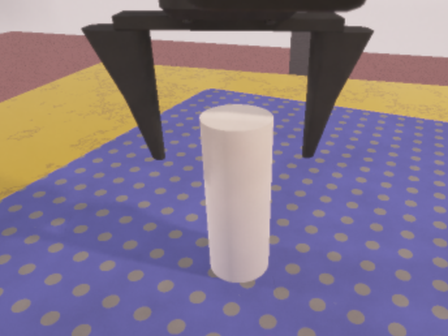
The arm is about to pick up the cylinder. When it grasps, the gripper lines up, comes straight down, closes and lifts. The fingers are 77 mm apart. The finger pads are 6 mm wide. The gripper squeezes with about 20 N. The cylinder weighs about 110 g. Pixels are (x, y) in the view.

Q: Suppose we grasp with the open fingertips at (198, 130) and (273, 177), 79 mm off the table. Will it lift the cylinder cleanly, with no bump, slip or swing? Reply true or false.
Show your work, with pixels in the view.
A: Way in: clear.
The fingers overlap it by 24 mm from their tips.
Width at the pads: 40 mm
Once gripped, the pads press on it head-on.
Weight: about 110 g
Center of mass: (238, 197), 2 mm horizontally from the middle of where it's gripped
The pads can hold that.
Answer: true
